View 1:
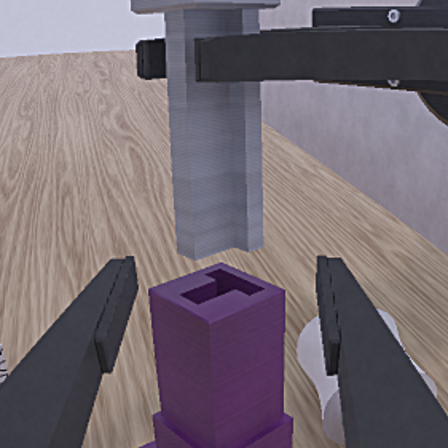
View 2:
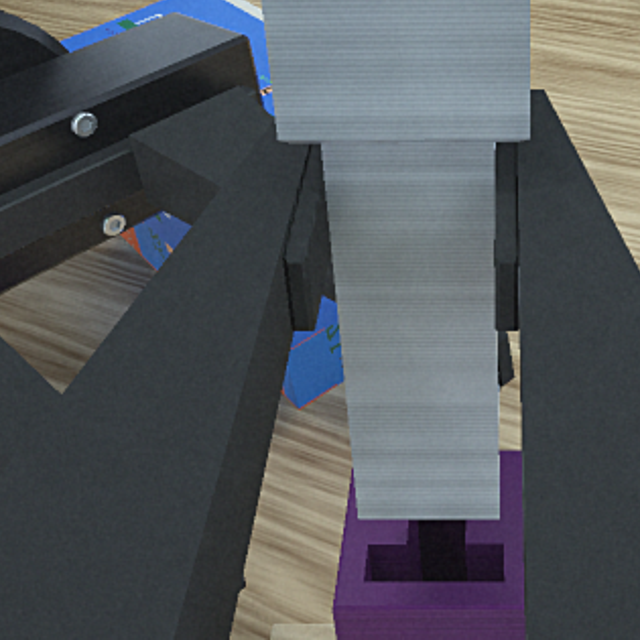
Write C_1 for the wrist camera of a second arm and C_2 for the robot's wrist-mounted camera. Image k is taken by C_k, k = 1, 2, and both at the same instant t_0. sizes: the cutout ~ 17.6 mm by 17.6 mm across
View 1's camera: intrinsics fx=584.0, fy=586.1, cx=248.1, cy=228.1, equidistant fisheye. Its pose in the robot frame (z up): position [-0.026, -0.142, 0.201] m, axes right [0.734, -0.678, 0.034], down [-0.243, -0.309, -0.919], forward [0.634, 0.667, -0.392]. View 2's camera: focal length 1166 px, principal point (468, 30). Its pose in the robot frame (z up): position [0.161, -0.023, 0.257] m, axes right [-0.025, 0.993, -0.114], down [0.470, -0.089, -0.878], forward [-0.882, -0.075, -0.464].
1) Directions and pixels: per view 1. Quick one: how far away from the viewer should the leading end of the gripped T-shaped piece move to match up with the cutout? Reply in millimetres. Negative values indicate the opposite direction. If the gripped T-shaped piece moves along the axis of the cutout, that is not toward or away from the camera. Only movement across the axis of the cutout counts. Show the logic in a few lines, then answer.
View 1: tip at (213, 247), cutout at (215, 288)
View 2: tip at (432, 462), cutout at (437, 522)
Let g be the gap along the axis, d the offset away from view 1's camera, and s the offset to the right in view 1
s ≈ -0.1 mm
In view 1 it looks 9.9 mm out along the axis: 0.9 g + 0.44 d = 9.9
In view 2 it looks 7.1 mm out along the axis: 0.63 g - 0.55 d - 0.54 s = 7.1
Solving: g = 11.1 mm, d = -0.1 mm
So: 0.1
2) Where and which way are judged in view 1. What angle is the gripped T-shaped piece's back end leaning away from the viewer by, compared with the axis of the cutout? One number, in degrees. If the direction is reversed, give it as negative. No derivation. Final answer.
1
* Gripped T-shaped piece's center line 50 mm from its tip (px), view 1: (205, 36)
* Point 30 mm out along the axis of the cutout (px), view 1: (211, 171)
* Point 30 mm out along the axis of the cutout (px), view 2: (423, 349)
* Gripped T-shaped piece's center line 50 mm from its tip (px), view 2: (414, 130)
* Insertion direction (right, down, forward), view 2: [0.04, 0.88, 0.47]
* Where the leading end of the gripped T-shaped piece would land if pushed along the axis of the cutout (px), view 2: (437, 521)
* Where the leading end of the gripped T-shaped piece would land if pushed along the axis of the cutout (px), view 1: (215, 288)
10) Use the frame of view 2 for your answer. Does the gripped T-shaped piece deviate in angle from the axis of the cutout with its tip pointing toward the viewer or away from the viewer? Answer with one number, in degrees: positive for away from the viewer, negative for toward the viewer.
0
